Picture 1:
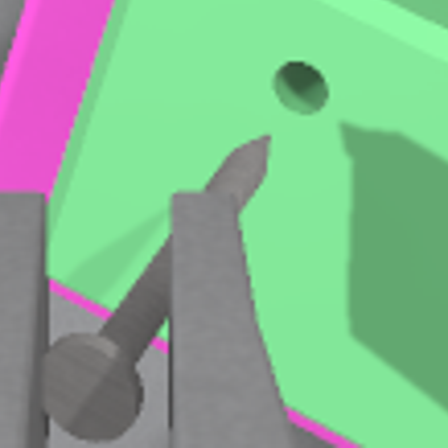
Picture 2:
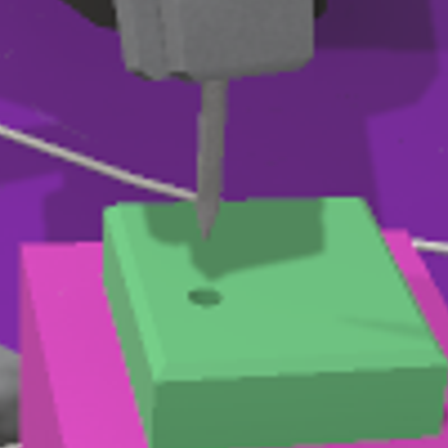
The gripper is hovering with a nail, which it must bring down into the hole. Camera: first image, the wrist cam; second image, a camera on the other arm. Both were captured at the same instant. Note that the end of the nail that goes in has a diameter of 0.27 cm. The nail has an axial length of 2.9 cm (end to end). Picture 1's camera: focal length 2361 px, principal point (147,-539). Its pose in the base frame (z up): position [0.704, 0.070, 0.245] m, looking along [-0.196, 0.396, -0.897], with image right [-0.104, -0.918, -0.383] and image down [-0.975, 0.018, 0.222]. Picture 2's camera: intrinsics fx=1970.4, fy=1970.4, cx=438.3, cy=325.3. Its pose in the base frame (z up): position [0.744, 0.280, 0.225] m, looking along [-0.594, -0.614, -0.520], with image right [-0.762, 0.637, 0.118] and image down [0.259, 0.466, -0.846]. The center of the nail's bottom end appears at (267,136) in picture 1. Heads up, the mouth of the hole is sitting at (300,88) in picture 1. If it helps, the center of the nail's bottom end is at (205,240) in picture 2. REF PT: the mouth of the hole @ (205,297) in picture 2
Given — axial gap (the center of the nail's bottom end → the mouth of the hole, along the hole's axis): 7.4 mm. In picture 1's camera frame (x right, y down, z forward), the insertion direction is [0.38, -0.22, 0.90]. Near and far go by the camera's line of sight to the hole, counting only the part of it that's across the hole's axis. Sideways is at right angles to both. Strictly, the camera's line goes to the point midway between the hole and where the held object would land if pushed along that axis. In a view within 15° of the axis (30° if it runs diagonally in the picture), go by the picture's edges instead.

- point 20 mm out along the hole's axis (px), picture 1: (191,242)
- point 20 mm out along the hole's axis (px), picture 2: (216,139)
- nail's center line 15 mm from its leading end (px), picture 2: (212,118)
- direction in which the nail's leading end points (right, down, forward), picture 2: [-0.11, 0.85, 0.52]
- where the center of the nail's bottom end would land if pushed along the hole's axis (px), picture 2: (201,296)
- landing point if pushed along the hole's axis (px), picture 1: (304,83)
